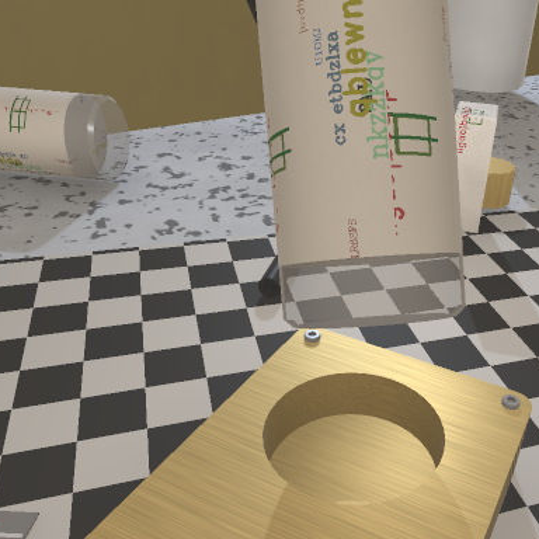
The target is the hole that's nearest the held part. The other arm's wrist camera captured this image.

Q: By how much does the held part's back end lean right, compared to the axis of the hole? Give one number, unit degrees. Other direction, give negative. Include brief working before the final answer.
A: Leading end at (375, 320)
50 mm back along its center line: (359, 99)
If it were straight, that would be at (390, 95)
The difference has a component of 32.1 px left
At about 4.9 px/mm, that's 32.1 / 4.9 = 6.6 mm
Its back end leans asin(6.6 / 50) = 8° that way, so its leading end points right
=> -8
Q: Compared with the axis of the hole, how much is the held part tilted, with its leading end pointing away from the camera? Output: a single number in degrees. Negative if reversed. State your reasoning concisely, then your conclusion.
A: If it were straight, the held part would be seen about 56° from end-on
It's seen about 87° from end-on
Its back end leans 87 - 56 = 31° farther from the camera, so its leading end points closer to the camera
=> -31
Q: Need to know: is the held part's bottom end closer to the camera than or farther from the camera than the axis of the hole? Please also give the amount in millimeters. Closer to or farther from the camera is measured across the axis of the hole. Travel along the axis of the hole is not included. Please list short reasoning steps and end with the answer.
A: Leading end at (375, 320), hole at (354, 430)
Gap along the axis ≈ 24.3 mm
Pushed straight in, it lands at (369, 398)
Its miss has a component of 33.4 px farther from the camera
Scale that way ≈ 2.79 px/mm
Offset = 33.4 / 2.79 = 12.0 mm
=> farther, 12.0 mm
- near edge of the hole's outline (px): (349, 504)
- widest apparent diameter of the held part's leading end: 164 px
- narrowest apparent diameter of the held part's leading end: 10 px
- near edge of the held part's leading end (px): (368, 326)
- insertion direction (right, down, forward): [-0.05, 0.81, 0.59]
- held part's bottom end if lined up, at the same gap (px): (358, 350)
